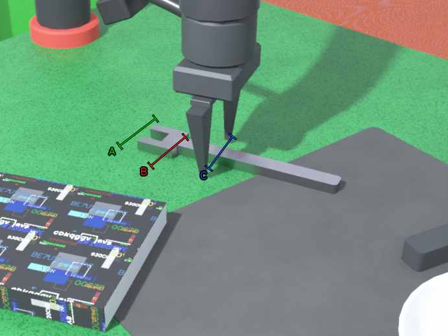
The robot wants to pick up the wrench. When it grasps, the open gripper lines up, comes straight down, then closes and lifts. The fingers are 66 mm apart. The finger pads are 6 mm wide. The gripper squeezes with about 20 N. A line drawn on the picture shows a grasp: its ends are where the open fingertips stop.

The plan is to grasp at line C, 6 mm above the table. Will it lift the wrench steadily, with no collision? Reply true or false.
true
